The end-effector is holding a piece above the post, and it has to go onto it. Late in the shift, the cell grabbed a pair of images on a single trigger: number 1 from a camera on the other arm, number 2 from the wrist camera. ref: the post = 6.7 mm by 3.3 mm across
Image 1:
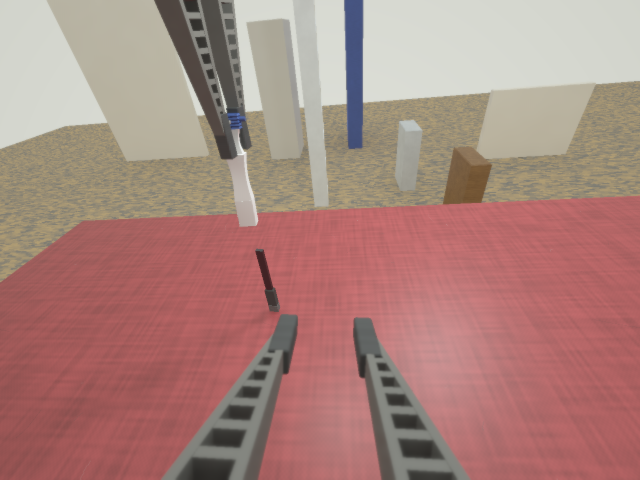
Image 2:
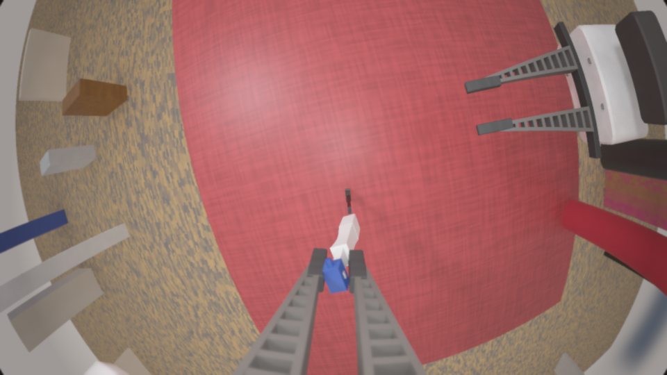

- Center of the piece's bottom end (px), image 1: (249, 223)
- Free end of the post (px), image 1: (259, 250)
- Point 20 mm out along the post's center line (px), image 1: (254, 231)
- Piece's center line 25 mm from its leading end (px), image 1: (243, 194)
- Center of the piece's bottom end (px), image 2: (351, 223)
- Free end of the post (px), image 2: (349, 210)
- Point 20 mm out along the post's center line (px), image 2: (350, 217)
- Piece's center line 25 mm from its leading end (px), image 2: (348, 235)
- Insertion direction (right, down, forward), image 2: [0.04, -0.19, 0.98]
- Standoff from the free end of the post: 27.6 mm
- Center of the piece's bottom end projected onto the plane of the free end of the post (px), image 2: (350, 212)
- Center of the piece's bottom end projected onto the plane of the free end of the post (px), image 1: (256, 250)
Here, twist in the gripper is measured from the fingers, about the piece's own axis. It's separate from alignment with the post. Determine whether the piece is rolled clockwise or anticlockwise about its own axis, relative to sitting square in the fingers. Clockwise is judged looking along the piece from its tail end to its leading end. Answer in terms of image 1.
Anticlockwise
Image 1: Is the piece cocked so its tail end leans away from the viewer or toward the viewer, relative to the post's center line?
Away
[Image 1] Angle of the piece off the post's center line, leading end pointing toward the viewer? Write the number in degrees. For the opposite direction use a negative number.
6.5
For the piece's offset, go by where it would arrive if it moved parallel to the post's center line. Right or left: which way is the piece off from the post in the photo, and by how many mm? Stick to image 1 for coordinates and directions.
Left, 2.4 mm
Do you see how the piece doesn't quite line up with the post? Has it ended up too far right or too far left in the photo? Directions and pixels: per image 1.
It's ended up too far left.
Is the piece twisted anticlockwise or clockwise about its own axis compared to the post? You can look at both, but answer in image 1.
Anticlockwise
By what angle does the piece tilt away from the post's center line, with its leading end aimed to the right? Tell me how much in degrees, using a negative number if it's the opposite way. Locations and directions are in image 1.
-4.0
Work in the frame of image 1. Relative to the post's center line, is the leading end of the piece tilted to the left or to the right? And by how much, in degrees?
4.0° left
